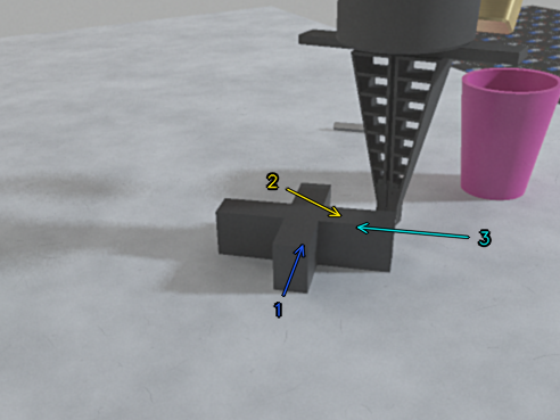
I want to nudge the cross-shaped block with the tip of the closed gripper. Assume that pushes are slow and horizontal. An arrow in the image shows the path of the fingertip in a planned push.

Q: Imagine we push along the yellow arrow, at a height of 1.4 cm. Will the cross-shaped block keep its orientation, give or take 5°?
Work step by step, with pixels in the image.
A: The push goes from [287, 189] to [339, 215].
In the image, it goes mostly right.
The center of mass is at [304, 233].
The push's line passes above the center of mass.
Pushing right, above the center of mass, turns it clockwise.
Answer: No.
